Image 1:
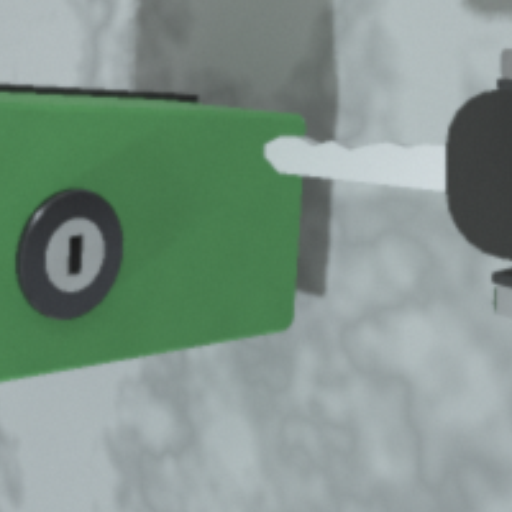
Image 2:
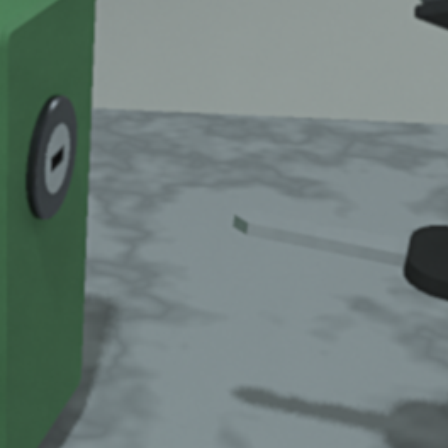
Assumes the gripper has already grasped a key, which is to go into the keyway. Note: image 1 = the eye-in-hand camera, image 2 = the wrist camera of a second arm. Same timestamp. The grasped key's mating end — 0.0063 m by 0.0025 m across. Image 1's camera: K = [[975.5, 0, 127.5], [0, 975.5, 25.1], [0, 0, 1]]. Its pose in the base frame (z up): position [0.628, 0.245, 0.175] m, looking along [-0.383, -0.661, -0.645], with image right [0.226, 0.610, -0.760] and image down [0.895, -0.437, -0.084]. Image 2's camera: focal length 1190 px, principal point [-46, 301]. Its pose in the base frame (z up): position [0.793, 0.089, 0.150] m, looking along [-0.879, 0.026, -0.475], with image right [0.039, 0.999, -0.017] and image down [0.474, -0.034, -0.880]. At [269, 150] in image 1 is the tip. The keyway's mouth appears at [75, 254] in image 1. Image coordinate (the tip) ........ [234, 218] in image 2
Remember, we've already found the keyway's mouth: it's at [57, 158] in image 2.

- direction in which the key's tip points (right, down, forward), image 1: [-0.69, 0.02, 0.72]
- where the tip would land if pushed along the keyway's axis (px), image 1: [151, 133]
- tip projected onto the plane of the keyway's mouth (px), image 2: [91, 195]

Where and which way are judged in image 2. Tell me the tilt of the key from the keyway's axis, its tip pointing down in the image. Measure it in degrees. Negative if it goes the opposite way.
-2.6

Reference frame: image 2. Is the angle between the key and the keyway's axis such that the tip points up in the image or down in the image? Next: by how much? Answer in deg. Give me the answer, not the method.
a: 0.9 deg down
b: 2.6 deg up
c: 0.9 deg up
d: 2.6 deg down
b

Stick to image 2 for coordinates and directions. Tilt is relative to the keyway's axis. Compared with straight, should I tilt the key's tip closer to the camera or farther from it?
Farther from the camera.

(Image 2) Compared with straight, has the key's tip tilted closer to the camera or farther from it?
Closer to the camera.
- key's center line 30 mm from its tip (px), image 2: [401, 252]

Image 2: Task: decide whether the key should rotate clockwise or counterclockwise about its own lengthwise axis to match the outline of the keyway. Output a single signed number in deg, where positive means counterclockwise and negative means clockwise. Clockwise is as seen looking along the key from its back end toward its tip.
-2.9
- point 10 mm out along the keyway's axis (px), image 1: [113, 266]

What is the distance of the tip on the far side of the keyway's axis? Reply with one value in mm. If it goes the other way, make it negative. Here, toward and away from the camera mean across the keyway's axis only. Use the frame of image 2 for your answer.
25.0

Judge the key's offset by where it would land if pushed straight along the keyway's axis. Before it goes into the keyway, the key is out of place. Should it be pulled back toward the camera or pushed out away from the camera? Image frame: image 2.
Pulled back

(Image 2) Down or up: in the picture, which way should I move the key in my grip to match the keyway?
up

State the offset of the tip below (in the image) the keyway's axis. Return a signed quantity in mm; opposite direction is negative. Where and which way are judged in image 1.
-23.2

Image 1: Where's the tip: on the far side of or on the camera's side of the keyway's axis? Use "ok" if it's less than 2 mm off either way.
far side
